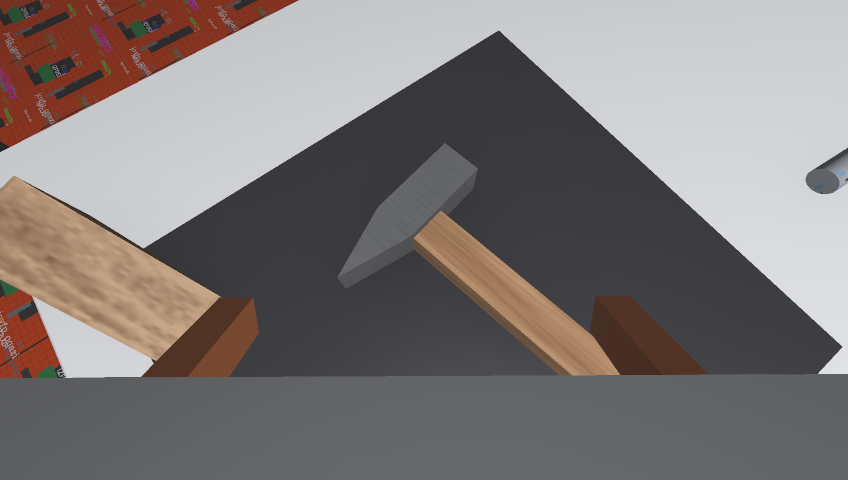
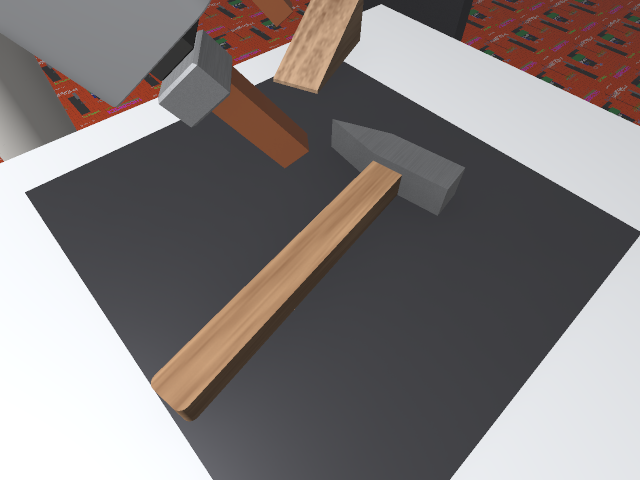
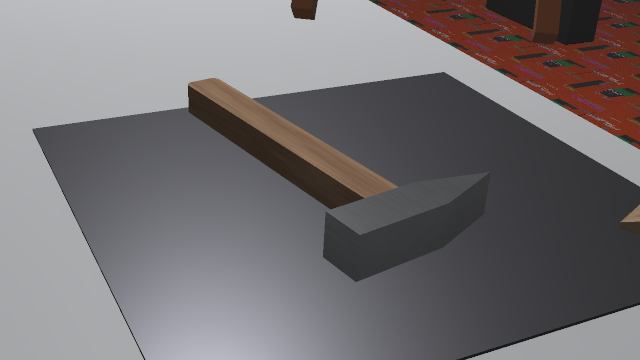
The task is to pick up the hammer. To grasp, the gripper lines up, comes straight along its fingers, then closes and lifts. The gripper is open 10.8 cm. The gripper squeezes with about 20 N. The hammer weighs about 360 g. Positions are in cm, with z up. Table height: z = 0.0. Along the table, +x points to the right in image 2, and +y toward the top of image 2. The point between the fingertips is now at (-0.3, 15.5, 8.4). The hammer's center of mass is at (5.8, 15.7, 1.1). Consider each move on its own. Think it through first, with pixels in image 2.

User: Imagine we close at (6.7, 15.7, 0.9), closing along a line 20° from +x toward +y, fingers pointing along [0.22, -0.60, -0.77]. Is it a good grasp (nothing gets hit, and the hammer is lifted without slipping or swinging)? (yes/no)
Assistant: Open fingertips: (324, 199) and (474, 159)
Their height above the table: 0.9 cm
Way in: clear.
The fingers overlap it by 2.4 cm from their tips.
Width at the pads: 6.2 cm
Once gripped, the pads press on it about 5° from head-on.
Weight: about 360 g
Center of mass: (390, 176)
The pads can hold that.
Answer: yes

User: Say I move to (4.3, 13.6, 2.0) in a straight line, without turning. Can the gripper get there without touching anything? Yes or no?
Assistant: Path of the gripper's tip: (289, 71) to (370, 191)
Height above the table: 8.4 cm to 2.0 cm
After 7.2 cm, a finger hits the hammer at (342, 121).
Answer: No

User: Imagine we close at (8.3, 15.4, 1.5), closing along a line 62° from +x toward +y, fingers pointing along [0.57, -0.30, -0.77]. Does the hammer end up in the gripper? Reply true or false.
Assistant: Open fingertips: (399, 236) and (455, 128)
Their height above the table: 1.5 cm
Way in: clear.
The fingers overlap it by 1.7 cm from their tips.
Width at the pads: 2.6 cm
Once gripped, the pads press on it head-on.
Weight: about 360 g
Center of mass: (390, 176)
The pads can hold that.
Answer: true

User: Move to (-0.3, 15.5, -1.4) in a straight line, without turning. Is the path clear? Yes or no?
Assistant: Path of the gripper's tip: (289, 71) to (296, 205)
Height above the table: 8.4 cm to -1.4 cm
After 6.3 cm, a finger hits the hammer at (291, 241).
Answer: No

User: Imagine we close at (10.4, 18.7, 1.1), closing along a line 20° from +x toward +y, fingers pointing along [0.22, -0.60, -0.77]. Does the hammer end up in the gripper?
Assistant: Open fingertips: (381, 165) and (517, 130)
Their height above the table: 1.1 cm
Way in: a finger hits the hammer at (371, 133).
Answer: No

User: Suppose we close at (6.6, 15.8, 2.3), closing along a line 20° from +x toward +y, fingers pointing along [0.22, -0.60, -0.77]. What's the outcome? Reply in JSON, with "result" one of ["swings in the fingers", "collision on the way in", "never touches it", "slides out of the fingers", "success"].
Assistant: Open fingertips: (324, 182) and (480, 142)
Their height above the table: 2.3 cm
Way in: clear.
The fingers overlap it by 0.6 cm from their tips.
They meet a corner or a slope.
That's too steep for friction to hold.
Answer: {"result": "slides out of the fingers"}
